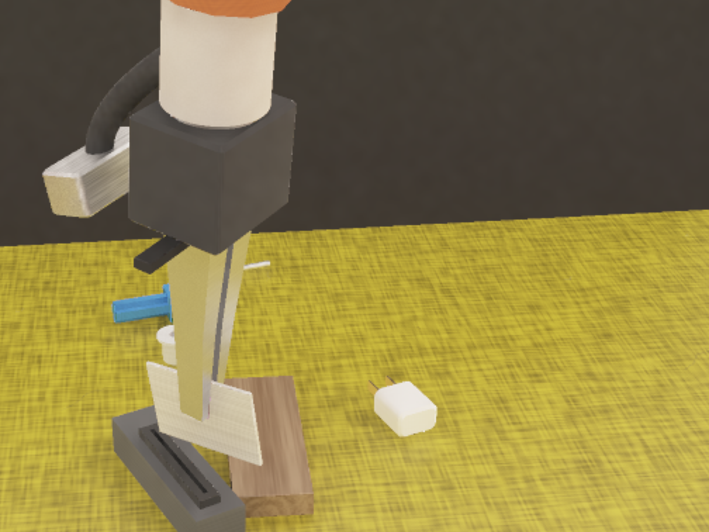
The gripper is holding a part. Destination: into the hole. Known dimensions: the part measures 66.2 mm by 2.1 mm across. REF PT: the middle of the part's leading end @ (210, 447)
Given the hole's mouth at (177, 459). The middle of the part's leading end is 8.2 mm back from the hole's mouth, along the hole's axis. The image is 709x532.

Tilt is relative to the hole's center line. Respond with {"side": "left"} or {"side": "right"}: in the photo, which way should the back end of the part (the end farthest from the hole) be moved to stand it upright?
{"side": "right"}

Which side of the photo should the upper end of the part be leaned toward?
The right.

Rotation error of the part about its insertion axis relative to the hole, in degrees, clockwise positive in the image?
-28

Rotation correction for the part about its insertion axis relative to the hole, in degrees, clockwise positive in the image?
+28

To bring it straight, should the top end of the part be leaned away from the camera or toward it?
Lean it 4 degrees away from the camera.

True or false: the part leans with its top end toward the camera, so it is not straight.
True

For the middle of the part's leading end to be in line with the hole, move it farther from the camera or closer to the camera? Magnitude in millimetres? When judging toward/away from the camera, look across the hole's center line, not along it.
farther, 1.8 mm

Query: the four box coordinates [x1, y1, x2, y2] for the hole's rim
[150, 429, 207, 493]

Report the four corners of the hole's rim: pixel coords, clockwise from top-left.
(150, 430), (154, 429), (207, 491), (203, 493)

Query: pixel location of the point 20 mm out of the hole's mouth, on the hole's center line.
(176, 429)

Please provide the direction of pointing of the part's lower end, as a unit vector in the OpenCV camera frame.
[0.12, 0.84, 0.52]

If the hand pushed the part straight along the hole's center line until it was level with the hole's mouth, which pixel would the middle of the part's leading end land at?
(210, 460)

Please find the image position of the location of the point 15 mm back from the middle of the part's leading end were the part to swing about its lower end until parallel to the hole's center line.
(209, 424)
